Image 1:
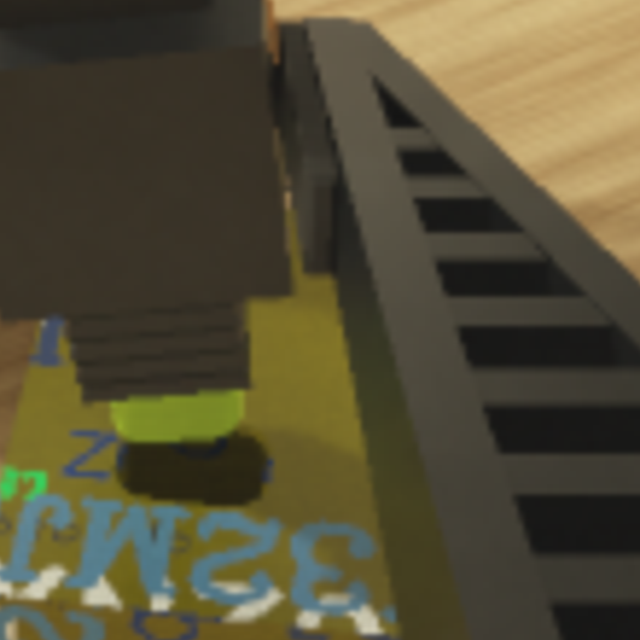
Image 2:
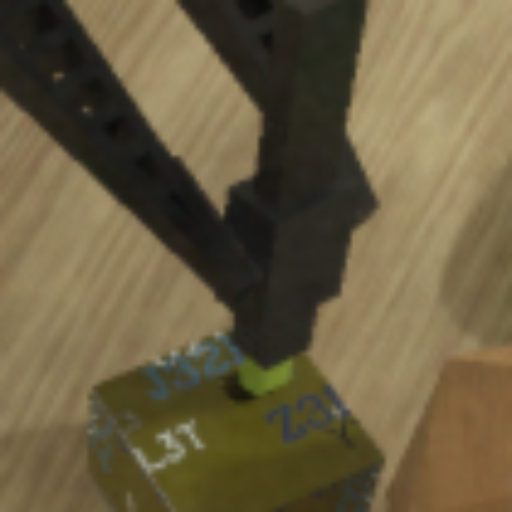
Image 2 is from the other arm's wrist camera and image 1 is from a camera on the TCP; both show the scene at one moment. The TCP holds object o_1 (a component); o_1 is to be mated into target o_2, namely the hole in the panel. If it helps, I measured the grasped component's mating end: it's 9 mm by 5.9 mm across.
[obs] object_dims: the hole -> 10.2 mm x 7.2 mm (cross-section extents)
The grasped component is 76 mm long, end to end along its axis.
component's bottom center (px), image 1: (178, 407)
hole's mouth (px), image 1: (194, 461)
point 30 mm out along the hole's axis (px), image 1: (193, 138)
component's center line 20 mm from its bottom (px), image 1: (144, 230)
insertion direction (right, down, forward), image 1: [0.02, 0.77, 0.64]
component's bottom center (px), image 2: (264, 380)
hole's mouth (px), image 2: (249, 382)
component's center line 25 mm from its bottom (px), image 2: (281, 272)
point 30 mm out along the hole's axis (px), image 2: (269, 273)
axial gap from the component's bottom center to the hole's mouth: 3 mm
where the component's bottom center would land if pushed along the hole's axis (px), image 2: (263, 388)
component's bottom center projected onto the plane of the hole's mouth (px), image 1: (178, 432)
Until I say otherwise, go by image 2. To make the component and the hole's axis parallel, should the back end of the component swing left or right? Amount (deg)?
2° right
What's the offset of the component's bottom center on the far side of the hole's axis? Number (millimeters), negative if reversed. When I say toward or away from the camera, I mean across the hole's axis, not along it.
-1
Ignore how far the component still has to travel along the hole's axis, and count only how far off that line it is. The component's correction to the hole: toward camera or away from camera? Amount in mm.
Away from camera, 1 mm.
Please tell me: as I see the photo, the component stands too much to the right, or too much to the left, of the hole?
Too much to the right
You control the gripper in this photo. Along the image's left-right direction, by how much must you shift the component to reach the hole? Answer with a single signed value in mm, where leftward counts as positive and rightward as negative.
+3 mm
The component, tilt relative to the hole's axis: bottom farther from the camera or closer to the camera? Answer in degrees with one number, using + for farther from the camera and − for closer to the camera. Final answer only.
-10
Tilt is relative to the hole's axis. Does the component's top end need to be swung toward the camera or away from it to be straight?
The top end needs to be swung toward the camera.
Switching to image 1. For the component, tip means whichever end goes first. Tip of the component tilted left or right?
Right
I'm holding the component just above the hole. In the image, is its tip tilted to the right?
Yes
